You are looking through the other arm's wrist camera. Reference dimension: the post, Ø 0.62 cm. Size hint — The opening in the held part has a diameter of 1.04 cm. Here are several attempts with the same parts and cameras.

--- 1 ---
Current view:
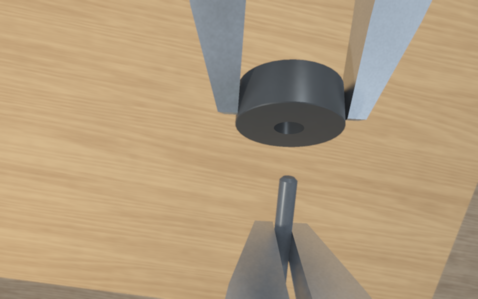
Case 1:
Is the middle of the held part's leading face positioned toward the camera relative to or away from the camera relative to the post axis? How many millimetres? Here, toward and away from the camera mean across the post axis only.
Away, 5.6 mm
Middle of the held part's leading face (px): (288, 128)
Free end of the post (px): (288, 177)
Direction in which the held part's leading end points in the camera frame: [-0.07, 0.94, -0.34]

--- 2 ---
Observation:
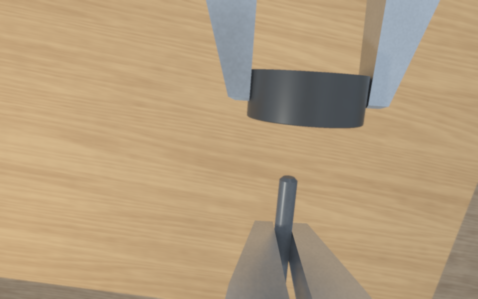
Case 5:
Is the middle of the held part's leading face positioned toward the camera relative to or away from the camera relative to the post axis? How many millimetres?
Away, 1.5 mm
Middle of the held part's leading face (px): (303, 119)
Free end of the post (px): (288, 177)
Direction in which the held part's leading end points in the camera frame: [-0.06, 0.98, 0.21]
